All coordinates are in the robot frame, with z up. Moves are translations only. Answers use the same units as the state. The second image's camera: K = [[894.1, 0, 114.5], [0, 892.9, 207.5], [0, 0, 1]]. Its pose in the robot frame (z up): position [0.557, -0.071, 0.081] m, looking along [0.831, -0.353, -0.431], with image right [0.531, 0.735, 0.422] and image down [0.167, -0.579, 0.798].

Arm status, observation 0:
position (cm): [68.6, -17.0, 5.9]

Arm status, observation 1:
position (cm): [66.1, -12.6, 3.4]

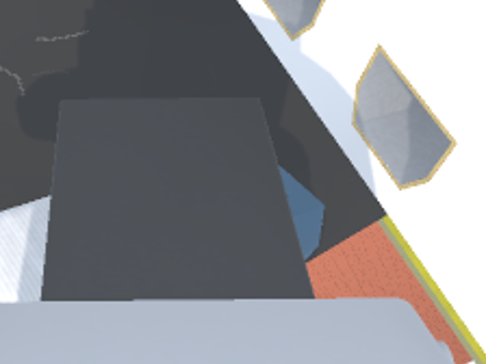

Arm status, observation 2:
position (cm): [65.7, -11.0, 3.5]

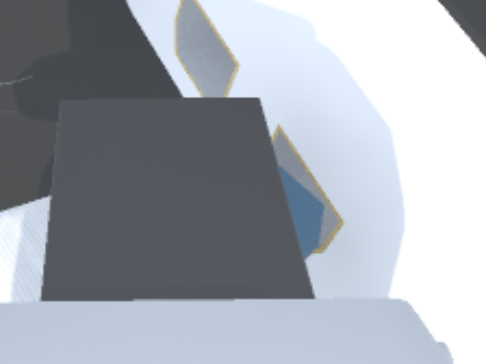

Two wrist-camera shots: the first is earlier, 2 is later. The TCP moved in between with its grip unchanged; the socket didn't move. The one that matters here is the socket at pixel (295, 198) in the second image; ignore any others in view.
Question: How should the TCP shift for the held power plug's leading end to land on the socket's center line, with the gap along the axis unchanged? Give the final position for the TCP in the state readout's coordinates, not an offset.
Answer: [65.7, -11.0, 3.4]
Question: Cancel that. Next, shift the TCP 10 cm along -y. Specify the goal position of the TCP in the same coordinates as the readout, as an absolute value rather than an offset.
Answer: [65.7, -21.0, 3.5]
